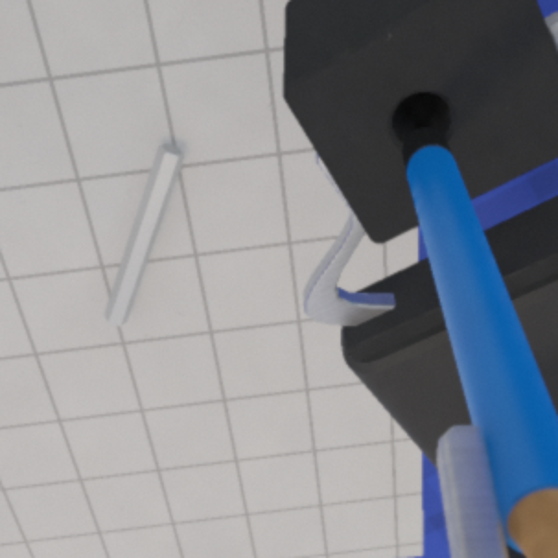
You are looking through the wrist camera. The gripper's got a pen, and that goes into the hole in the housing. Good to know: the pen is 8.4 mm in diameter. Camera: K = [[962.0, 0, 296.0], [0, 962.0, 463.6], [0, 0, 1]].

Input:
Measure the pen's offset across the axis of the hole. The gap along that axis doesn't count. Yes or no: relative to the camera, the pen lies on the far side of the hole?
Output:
Yes

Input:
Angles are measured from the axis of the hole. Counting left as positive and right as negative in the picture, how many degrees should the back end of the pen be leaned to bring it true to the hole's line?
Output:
2.4°

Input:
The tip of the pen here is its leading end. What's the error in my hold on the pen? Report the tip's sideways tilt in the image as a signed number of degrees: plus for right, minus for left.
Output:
-2.4°

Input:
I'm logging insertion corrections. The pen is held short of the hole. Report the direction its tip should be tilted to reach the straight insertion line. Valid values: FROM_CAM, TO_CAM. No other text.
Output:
TO_CAM

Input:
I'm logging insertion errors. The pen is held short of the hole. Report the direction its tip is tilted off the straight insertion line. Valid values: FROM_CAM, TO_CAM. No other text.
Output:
FROM_CAM
